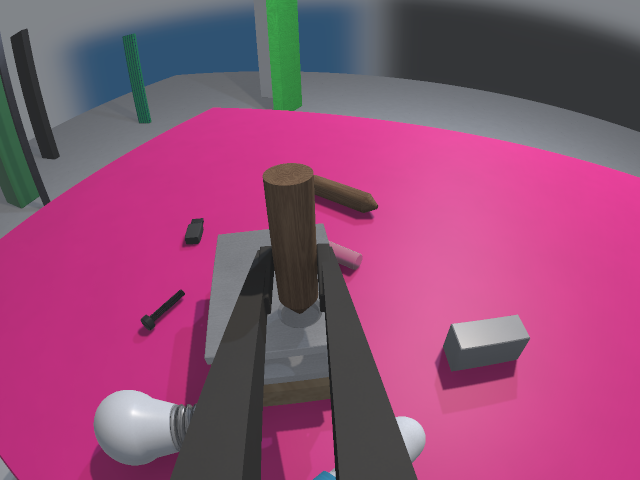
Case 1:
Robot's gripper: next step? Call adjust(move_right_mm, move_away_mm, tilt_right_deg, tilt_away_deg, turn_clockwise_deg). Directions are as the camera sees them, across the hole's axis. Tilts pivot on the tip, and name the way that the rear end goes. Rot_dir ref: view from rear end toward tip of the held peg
adjust(0.1, 0.0, 0, 0, 0)
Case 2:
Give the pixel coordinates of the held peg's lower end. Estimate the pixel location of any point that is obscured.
[299, 310]
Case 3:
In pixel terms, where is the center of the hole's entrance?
[300, 310]
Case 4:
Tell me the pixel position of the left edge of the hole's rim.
[280, 312]
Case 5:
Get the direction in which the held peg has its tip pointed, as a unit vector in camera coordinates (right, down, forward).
[0.03, 0.80, 0.60]
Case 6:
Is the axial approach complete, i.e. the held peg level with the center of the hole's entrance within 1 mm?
yes
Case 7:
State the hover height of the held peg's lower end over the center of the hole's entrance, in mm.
0
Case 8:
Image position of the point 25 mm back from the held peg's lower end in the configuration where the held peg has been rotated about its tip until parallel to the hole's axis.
[296, 276]
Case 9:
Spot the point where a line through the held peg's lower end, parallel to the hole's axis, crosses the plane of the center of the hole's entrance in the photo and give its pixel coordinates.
[299, 310]
